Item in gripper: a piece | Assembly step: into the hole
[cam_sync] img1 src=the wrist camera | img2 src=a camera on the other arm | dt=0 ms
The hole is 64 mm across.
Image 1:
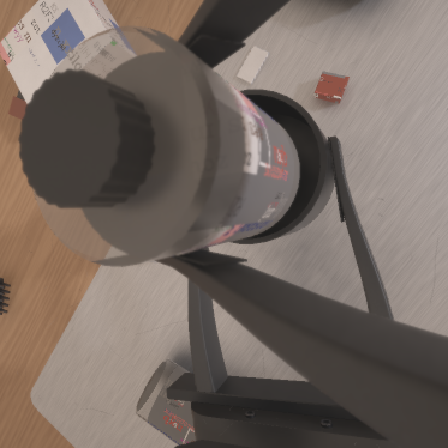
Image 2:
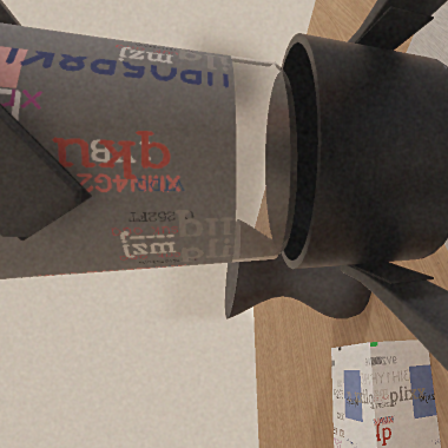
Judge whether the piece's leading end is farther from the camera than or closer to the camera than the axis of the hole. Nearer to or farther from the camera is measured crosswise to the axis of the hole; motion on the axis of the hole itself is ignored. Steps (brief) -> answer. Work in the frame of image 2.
Image 2: leading end at [277, 163], hole at [289, 155]
Image 1: leading end at [235, 175], hole at [243, 167]
Let g be the gap along the axis, d the offset away from image 2's camera, and s the offset downward in image 2
s ≈ 2.6 mm
In image 2 it looks 3.2 mm out along the axis: 0.98 g + 0.2 d = 3.2
In image 1 it looks 4.2 mm across the axis (down is positive): -0.93 d + 0.36 s = 4.2
Solving: g = 4.0 mm, d = -3.5 mm
Answer: closer
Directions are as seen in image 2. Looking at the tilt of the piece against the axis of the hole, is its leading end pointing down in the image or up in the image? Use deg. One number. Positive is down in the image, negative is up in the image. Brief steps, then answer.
Leading end at [277, 163]
50 mm back along its center line: [64, 156]
If it were straight, that would be at [64, 154]
The difference has a component of 2.1 px down in the image
At about 4.24 px/mm, that's 2.1 / 4.24 = 0.5 mm
Its tail end leans asin(0.5 / 50) = 1° that way, so its leading end points up in the image
Answer: -1
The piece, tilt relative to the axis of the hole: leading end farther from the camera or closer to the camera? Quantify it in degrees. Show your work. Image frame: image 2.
If it were straight, the piece would be seen about 80° from end-on
It's seen about 80° from end-on
Its tail end leans 80 - 80 = 0°
Answer: 0°
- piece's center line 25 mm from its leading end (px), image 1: [212, 170]
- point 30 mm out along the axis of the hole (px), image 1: [218, 160]
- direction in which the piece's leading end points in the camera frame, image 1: [0.49, -0.03, 0.87]
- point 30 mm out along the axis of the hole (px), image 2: [178, 149]
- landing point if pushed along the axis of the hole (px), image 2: [291, 163]
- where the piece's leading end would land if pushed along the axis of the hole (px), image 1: [238, 175]
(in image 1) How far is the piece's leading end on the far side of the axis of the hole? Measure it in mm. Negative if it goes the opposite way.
1.3
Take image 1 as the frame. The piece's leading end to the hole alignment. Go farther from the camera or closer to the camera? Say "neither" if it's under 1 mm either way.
closer
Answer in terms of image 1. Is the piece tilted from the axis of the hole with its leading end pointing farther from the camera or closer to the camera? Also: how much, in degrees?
0°
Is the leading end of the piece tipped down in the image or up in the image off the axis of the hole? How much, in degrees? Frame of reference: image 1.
0°
